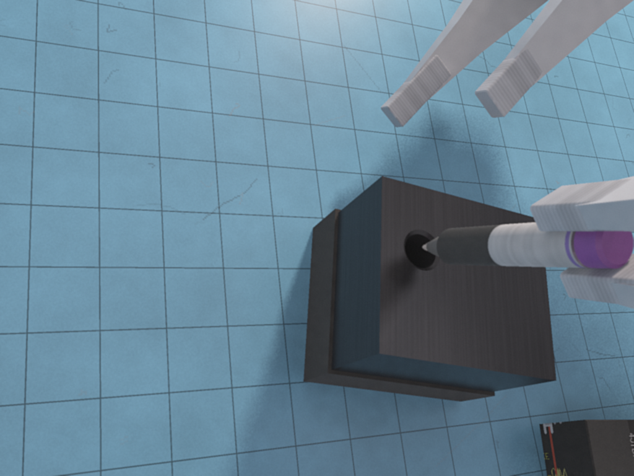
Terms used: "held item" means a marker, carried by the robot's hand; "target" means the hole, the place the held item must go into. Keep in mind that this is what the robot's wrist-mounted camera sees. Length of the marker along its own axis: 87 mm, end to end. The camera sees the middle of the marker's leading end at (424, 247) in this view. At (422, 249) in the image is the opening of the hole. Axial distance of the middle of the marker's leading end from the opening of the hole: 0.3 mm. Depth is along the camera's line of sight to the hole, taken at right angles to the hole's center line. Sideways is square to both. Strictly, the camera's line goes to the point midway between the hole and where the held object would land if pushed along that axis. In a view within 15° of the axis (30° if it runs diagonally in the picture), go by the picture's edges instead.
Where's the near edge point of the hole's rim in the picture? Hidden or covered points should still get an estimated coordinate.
(409, 257)

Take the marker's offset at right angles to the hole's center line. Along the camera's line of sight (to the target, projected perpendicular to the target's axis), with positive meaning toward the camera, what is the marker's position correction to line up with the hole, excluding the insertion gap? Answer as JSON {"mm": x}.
{"mm": 1.1}

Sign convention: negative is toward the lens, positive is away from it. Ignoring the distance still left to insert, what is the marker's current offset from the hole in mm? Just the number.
1.1

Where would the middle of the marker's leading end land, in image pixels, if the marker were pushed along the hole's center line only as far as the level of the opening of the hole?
(423, 247)

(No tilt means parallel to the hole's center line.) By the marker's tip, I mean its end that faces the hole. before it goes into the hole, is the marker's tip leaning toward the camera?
no

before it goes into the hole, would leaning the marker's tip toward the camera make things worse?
no

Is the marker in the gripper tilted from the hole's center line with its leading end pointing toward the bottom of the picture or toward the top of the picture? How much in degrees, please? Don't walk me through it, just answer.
Up, 15.0°

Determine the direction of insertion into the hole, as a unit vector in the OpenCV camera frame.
[-0.41, 0.33, 0.85]

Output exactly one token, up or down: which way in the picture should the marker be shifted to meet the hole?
down

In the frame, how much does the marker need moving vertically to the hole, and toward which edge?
0.6 mm, toward the bottom edge

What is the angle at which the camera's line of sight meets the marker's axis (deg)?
32.5°

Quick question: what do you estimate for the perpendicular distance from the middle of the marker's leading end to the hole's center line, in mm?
1.2 mm
